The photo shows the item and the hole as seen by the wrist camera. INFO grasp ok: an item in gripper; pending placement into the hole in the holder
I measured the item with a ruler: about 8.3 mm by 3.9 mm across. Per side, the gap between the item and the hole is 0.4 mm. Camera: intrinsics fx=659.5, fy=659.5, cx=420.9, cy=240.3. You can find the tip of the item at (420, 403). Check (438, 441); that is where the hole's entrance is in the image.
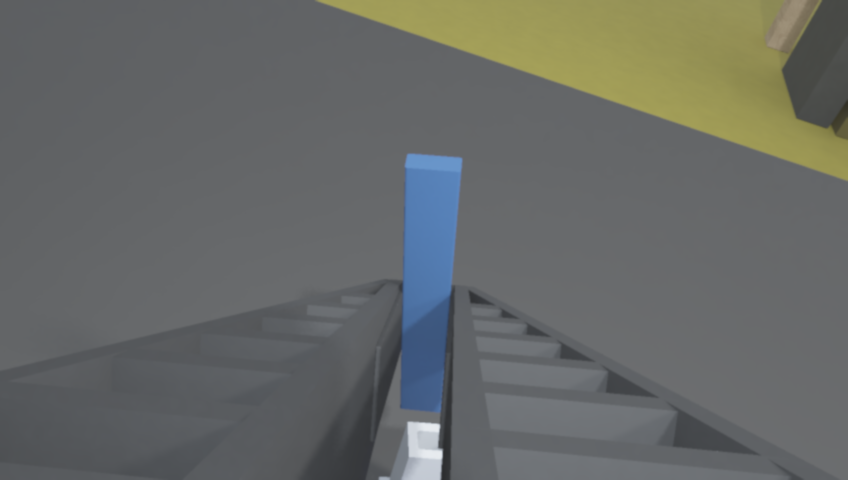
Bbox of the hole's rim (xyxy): [417, 430, 460, 452]
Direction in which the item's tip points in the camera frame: [-0.03, 0.77, 0.64]
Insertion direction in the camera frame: [-0.20, 0.77, 0.61]
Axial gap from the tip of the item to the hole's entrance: 7.6 mm
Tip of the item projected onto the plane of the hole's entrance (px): (413, 424)
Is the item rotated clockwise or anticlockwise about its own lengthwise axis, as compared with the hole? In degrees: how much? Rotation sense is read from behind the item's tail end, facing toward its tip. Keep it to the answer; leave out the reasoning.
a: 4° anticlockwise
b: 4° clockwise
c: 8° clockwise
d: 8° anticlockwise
c
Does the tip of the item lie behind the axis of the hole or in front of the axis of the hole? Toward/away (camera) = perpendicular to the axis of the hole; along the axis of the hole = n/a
Behind
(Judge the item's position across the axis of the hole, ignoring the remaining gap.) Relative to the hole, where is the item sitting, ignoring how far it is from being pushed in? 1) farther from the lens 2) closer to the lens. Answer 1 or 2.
1
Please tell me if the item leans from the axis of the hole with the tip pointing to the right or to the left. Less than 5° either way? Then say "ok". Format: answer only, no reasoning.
Right
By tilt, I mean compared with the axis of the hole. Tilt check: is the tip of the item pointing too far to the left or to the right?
right
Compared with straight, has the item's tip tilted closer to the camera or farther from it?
Farther from the camera.
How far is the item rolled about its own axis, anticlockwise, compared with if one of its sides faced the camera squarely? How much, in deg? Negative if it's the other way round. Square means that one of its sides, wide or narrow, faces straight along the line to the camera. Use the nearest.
-3
